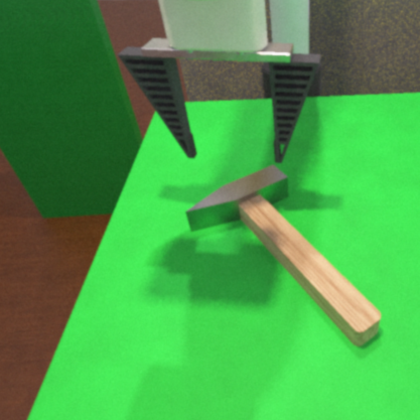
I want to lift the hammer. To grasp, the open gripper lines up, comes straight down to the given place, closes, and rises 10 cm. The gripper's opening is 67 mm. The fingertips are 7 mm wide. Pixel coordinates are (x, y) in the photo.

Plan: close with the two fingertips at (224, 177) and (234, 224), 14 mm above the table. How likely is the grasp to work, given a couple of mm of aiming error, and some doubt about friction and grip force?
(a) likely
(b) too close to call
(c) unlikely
a
